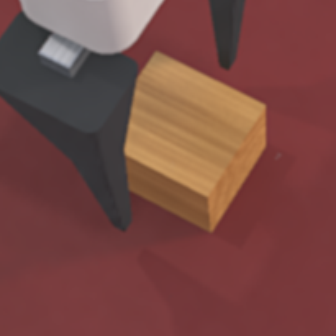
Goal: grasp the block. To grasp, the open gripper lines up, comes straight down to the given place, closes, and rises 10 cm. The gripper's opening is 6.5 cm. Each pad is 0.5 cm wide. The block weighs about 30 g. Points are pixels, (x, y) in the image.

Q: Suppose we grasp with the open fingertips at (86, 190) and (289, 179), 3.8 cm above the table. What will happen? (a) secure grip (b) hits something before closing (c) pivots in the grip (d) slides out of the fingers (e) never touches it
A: e
